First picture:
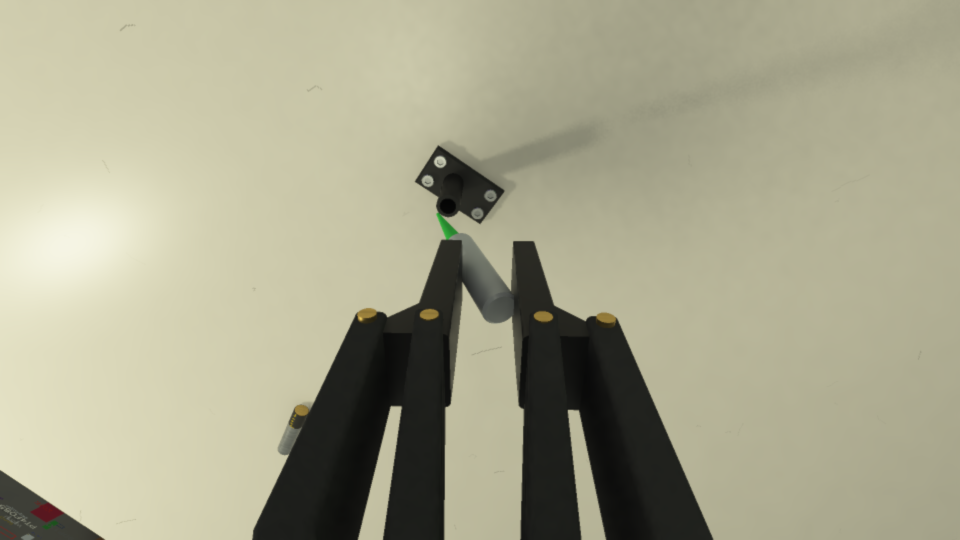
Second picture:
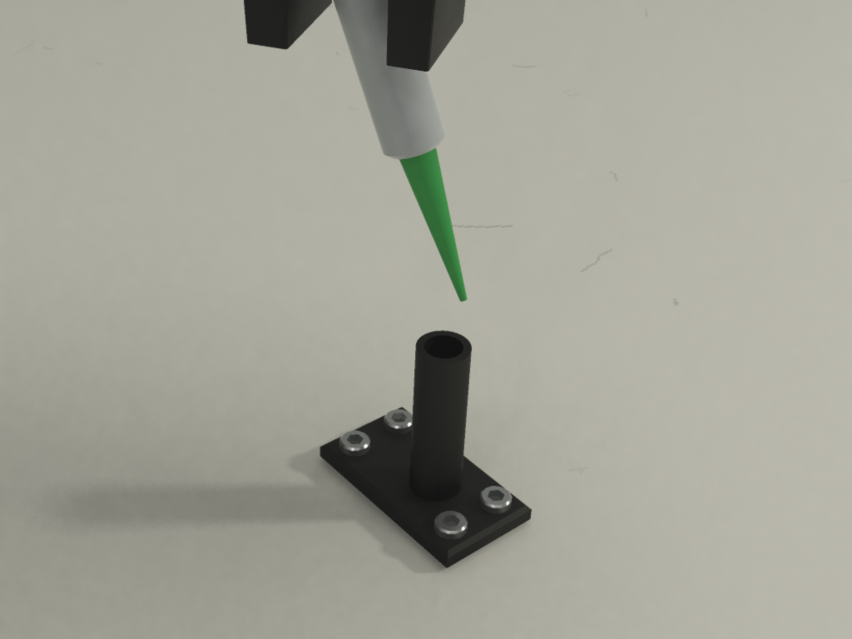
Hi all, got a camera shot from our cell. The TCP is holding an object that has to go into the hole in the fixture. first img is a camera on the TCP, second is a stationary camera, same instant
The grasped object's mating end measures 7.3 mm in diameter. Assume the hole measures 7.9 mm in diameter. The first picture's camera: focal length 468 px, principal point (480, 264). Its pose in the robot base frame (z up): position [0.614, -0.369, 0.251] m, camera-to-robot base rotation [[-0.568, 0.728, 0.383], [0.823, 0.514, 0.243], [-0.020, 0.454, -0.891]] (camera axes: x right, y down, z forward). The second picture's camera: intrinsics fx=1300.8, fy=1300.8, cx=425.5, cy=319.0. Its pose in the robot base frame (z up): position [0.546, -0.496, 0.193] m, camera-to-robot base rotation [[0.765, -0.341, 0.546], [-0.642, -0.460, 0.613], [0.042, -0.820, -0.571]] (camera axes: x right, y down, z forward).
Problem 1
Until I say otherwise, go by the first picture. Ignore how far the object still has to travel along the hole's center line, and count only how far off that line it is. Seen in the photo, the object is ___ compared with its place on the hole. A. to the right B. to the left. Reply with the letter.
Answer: B
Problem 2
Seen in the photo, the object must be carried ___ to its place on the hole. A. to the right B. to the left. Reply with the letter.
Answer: A
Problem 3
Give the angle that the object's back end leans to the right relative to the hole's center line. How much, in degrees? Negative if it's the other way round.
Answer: 21
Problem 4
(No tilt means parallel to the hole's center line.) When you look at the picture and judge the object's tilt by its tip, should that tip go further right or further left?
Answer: The tip should go further right.
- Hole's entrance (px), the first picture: (447, 206)
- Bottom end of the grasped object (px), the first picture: (437, 214)
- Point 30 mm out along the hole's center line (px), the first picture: (441, 230)
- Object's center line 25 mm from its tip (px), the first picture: (453, 238)
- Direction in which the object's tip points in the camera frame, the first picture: [-0.33, -0.48, 0.81]
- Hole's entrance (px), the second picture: (443, 346)
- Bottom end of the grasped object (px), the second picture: (463, 299)
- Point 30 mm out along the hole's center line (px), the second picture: (451, 215)
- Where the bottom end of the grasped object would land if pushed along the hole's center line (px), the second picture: (459, 352)
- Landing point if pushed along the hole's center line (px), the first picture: (440, 204)
